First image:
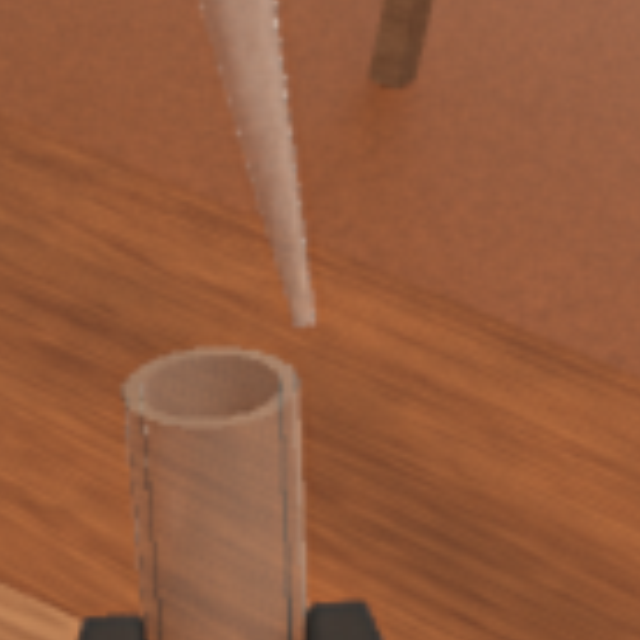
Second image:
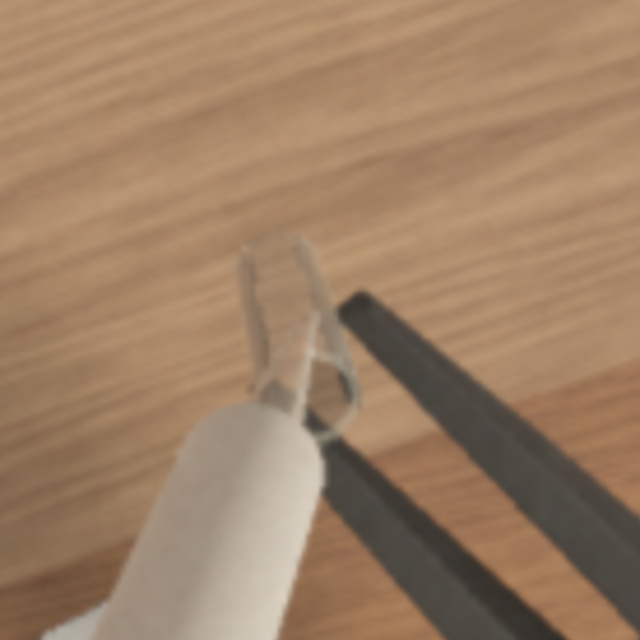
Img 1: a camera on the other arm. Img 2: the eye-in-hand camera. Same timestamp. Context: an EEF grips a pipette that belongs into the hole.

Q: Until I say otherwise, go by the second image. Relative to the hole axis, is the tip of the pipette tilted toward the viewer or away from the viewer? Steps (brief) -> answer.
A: Tip at (310, 315)
50 mm back along its center line: (254, 460)
If it were straight, that would be at (355, 468)
The difference has a component of 30.2 px toward the viewer
At about 7.89 px/mm, that's 30.2 / 7.89 = 3.8 mm
Its back end leans asin(3.8 / 50) = 4° that way, so its tip points away from the viewer
So: Away
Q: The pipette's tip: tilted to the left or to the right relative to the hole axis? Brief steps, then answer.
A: Tip at (310, 315)
50 mm back along its center line: (254, 460)
If it were straight, that would be at (355, 468)
The difference has a component of 95.0 px to the left
At about 8.87 px/mm, that's 95.0 / 8.87 = 10.7 mm
Its back end leans asin(10.7 / 50) = 12° that way, so its tip points to the right
So: Right
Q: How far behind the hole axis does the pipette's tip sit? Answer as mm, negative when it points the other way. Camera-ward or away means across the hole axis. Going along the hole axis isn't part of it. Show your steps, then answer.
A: The second image: tip at (310, 315), hole at (310, 398)
The first image: tip at (304, 322), hole at (210, 385)
Let g be the gap along the axis, d the offset away from the second image's camera, and s the offset to the right in the second image
s ≈ 3.1 mm
In the second image it looks -10.9 mm out along the axis: 0.4 g + 0.92 d - 0.01 s = -10.9
In the first image it looks 4.9 mm out along the axis: 0.9 g - 0.39 d - 0.21 s = 4.9
Solving: g = 0.9 mm, d = -12.2 mm
So: -12.2
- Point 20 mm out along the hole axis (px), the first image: (195, 151)
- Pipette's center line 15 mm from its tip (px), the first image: (268, 152)
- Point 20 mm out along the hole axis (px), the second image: (325, 456)
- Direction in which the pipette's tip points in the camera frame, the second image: [0.27, -0.47, 0.84]
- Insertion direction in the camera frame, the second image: [0.04, -0.49, 0.87]
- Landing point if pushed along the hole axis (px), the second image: (310, 313)
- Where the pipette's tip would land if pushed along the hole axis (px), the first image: (304, 331)
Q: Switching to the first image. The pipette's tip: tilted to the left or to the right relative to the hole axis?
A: Right
